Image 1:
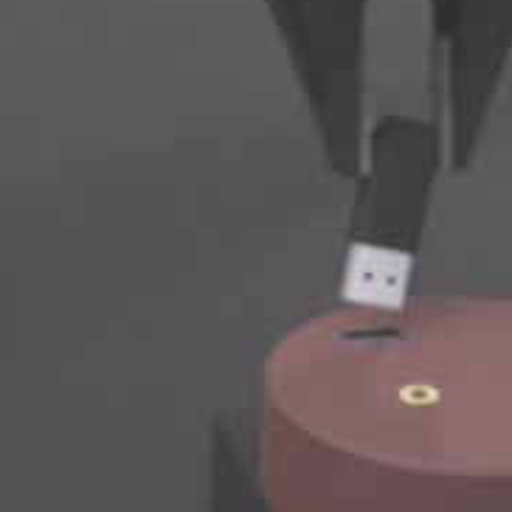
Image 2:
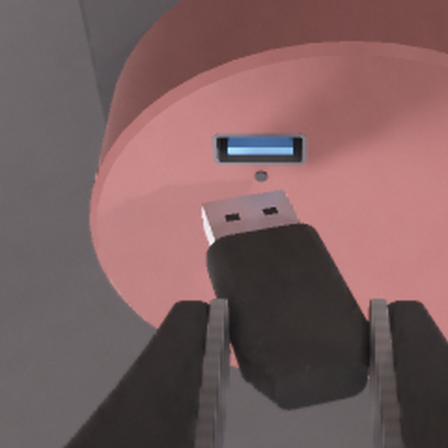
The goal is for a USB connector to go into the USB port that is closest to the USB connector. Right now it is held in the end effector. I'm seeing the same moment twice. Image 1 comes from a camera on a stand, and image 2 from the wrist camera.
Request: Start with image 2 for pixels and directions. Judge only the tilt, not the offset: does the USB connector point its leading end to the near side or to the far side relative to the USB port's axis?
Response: far side
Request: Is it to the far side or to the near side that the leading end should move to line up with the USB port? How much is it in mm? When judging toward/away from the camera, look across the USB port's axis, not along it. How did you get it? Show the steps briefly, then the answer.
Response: Image 2: leading end at (243, 208), USB port at (259, 149)
Image 1: leading end at (370, 304), USB port at (373, 334)
Let g be the gap along the axis, d the offset away from image 2's camera, and s the offset to the right in image 2
s ≈ -1.9 mm
In image 2 it looks 8.5 mm out along the axis: 0.68 g + 0.73 d + 0.01 s = 8.5
In image 1 it looks 6.3 mm out along the axis: 0.91 g - 0.4 d + 0.11 s = 6.3
Solving: g = 8.7 mm, d = 3.6 mm
Answer: near side, 3.6 mm
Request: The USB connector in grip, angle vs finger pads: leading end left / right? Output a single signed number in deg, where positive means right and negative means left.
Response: -15
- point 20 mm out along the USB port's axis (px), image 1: (378, 247)
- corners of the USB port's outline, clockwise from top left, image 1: (341, 332), (397, 327), (405, 336), (348, 342)
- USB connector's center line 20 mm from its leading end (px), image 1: (389, 210)
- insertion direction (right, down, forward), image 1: [-0.07, 0.95, 0.31]
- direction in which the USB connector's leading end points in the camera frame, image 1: [-0.20, 0.98, -0.06]
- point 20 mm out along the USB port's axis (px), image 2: (255, 253)
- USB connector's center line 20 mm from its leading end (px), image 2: (277, 284)
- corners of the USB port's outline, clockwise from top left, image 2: (215, 136), (302, 136), (302, 162), (218, 162)
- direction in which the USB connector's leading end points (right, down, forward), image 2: [-0.26, -0.49, 0.83]
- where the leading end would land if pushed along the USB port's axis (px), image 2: (246, 166)
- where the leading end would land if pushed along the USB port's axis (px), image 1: (368, 342)
